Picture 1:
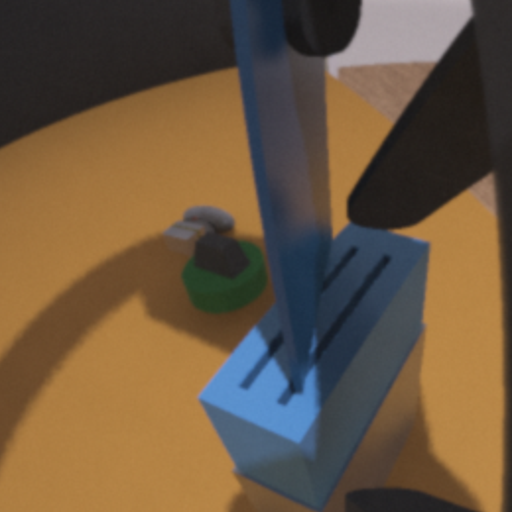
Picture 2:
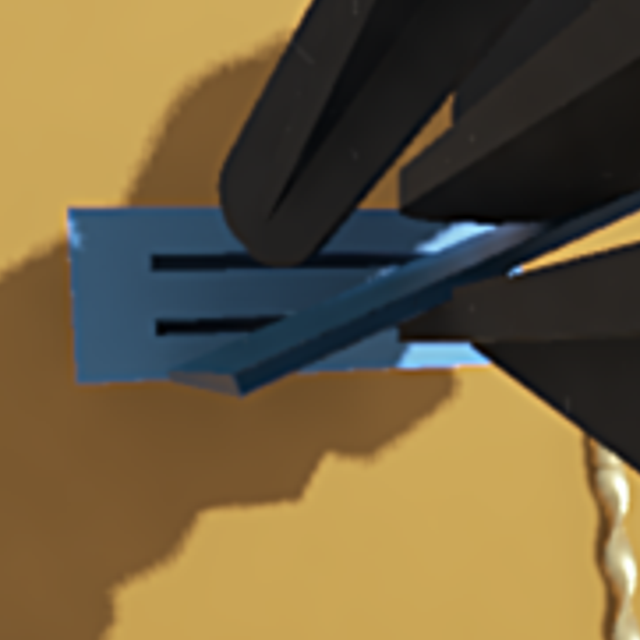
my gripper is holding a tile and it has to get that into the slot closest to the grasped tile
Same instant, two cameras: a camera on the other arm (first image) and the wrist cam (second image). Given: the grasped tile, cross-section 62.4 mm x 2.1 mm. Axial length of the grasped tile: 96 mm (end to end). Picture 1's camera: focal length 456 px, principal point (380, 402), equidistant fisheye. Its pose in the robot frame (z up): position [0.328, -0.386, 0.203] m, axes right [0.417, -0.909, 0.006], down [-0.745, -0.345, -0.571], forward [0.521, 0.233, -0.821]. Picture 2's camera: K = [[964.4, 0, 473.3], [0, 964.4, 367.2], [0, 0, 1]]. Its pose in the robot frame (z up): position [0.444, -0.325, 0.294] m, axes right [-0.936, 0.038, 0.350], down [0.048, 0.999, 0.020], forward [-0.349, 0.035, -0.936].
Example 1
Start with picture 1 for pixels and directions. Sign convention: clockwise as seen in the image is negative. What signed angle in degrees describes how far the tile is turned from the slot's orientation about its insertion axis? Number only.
22
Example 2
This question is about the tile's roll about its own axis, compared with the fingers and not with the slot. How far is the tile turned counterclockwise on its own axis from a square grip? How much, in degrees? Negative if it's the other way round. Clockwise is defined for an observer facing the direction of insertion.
25
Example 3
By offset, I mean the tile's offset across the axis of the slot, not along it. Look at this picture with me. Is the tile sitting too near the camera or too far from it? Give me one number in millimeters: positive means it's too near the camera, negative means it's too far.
+1.1 mm
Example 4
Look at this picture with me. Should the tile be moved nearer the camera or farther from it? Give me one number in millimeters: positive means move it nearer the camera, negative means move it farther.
-1.1 mm
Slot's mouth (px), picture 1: (305, 306)
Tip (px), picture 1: (316, 301)
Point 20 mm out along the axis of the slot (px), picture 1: (297, 250)
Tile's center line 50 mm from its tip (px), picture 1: (300, 133)
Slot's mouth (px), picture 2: (332, 322)
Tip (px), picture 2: (328, 304)
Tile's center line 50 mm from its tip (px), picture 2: (406, 282)
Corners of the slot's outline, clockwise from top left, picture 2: (155, 320), (487, 310), (488, 323), (156, 335)
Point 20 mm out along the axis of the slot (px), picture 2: (357, 319)
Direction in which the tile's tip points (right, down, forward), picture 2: [-0.35, 0.00, 0.94]
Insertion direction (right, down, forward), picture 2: [-0.35, -0.02, 0.94]
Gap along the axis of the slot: 2.4 mm
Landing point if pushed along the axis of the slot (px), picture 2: (326, 305)
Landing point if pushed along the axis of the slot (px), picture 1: (317, 307)
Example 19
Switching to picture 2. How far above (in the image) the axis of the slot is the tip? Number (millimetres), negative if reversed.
3.1
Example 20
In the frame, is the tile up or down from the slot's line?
It's up from the line in the frame.
